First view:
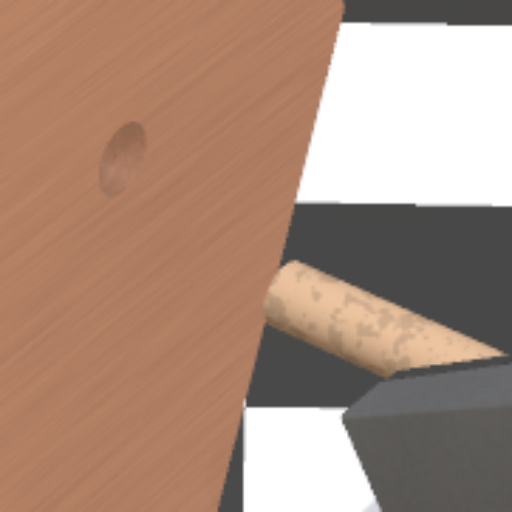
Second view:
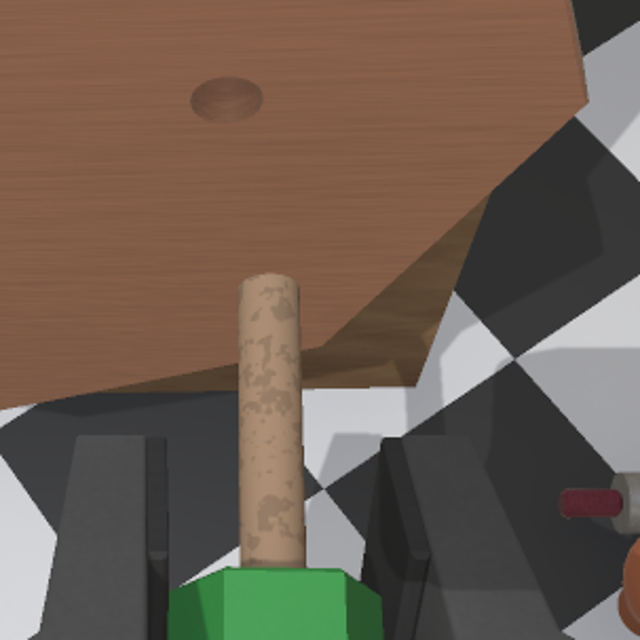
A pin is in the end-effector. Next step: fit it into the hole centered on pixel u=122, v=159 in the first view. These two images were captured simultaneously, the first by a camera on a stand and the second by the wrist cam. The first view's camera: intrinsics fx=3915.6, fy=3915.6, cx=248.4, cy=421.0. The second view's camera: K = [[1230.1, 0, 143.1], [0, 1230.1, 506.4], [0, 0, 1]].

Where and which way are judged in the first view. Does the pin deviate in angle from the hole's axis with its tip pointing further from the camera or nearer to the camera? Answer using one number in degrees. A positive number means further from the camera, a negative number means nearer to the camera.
0.7
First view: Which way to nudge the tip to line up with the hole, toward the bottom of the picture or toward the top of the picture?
up
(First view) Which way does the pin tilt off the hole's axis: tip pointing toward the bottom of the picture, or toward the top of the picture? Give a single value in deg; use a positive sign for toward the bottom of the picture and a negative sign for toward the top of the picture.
-0.7
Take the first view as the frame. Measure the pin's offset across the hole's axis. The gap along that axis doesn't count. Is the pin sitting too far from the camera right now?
Yes
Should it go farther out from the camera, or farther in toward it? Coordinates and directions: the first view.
Farther in toward the camera, 11.0 mm.
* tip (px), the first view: (284, 293)
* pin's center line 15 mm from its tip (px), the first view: (412, 351)
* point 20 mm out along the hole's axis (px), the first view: (293, 231)
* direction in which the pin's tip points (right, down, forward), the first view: [-0.81, -0.38, 0.46]
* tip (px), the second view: (268, 289)
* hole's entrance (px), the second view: (226, 100)
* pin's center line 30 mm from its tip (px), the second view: (272, 550)
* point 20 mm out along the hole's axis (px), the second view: (231, 267)
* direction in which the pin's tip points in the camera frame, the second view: [0.02, -0.94, 0.33]
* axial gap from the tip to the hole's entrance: 16.1 mm
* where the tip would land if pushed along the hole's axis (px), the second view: (263, 165)
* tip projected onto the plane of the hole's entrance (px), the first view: (150, 235)
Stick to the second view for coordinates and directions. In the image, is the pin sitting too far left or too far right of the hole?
Right
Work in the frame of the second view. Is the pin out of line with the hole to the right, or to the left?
right
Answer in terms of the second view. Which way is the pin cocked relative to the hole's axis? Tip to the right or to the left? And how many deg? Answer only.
right, 1.1 deg
